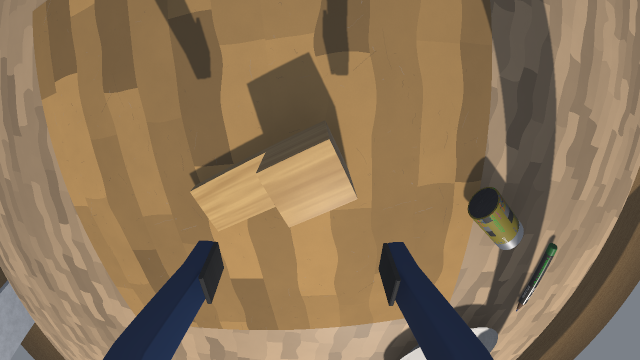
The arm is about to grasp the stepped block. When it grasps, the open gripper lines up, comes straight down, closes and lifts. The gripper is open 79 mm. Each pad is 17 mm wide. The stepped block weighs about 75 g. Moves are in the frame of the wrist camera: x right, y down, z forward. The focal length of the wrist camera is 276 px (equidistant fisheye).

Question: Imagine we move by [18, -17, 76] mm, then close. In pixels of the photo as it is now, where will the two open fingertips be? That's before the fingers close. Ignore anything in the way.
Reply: [278, 207] and [383, 207]

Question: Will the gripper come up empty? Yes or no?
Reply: Yes

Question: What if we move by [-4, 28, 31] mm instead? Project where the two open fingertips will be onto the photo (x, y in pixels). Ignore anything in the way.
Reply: [235, 284] and [361, 285]

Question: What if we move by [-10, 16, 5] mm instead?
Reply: [210, 279] and [359, 283]

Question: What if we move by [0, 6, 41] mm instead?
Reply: [243, 246] and [366, 247]

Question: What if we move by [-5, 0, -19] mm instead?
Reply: [197, 264] and [378, 268]

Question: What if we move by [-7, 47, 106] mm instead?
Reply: [257, 273] and [345, 274]

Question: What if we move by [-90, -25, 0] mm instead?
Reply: [91, 199] and [201, 204]

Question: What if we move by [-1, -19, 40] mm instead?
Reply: [240, 208] and [366, 209]

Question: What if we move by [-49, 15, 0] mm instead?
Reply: [146, 272] and [282, 285]
